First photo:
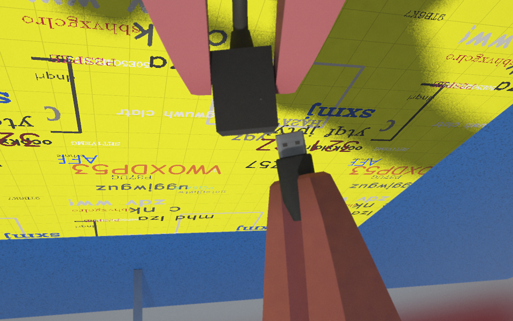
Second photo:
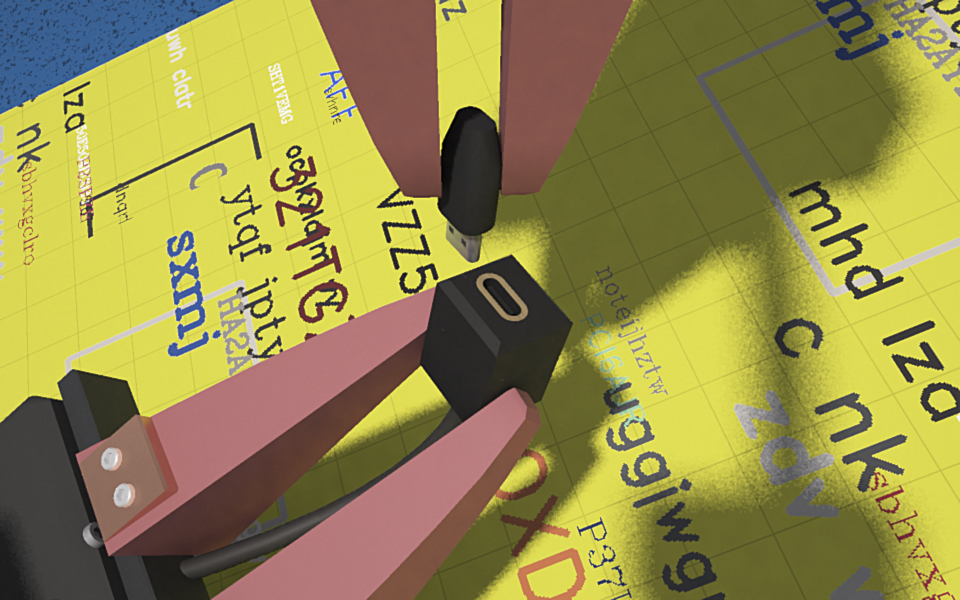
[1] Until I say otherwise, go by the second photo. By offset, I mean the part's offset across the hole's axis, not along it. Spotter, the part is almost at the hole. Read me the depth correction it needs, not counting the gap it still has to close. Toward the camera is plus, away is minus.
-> +7.8 mm
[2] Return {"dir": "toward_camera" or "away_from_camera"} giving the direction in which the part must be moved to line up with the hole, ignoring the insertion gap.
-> {"dir": "toward_camera"}
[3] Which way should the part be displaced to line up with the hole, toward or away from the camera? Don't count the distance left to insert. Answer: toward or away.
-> toward
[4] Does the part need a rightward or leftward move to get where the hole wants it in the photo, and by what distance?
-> Rightward, 8.4 mm
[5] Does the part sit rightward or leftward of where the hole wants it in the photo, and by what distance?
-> Leftward, 8.4 mm
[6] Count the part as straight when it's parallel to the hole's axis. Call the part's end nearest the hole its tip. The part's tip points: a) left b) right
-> b
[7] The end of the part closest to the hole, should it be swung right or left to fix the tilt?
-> It should be swung left.
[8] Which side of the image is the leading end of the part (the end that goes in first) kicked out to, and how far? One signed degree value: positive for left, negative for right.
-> -5°
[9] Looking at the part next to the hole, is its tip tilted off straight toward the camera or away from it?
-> Its tip is tilted off toward the camera.
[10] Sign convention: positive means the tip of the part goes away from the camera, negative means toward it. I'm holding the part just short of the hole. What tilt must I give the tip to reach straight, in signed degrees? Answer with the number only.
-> 2
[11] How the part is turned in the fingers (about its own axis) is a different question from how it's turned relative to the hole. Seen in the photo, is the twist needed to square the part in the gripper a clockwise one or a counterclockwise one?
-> It's a clockwise twist.
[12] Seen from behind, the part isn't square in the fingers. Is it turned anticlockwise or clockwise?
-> anticlockwise
